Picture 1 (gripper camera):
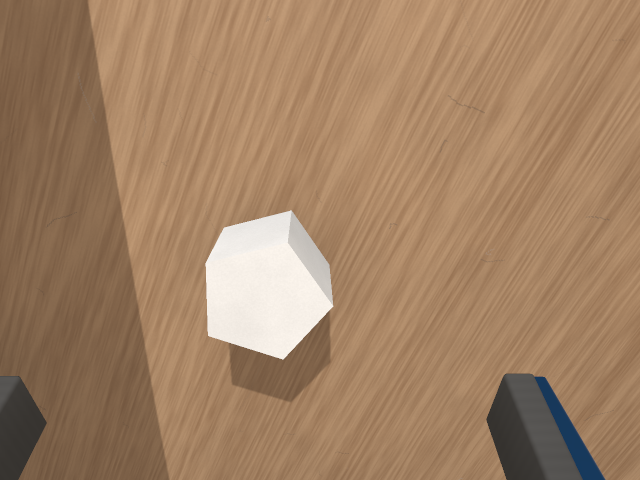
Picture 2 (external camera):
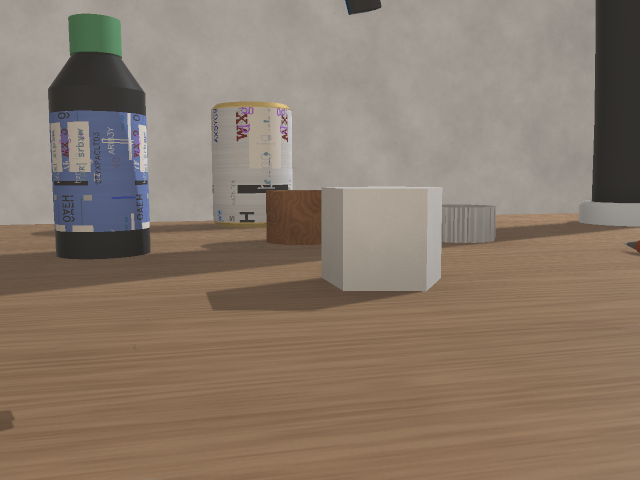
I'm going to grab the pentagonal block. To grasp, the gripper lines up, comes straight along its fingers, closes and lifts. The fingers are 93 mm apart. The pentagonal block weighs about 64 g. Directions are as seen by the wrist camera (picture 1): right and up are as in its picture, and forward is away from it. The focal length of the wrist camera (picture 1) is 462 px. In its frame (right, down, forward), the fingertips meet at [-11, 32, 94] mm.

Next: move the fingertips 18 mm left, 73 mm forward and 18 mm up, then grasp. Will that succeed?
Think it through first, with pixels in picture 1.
Open fingertips: [109, 279] and [367, 279]
Their height above the table: 49 mm
Way in: clear.
Between the pads: nothing. They close 8 mm short of it.
Answer: No

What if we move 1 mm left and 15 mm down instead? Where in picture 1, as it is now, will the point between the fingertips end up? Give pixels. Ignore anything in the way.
[260, 468]

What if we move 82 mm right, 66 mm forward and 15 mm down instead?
[526, 377]

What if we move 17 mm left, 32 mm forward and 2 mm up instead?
[218, 350]

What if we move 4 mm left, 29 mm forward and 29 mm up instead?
[264, 251]
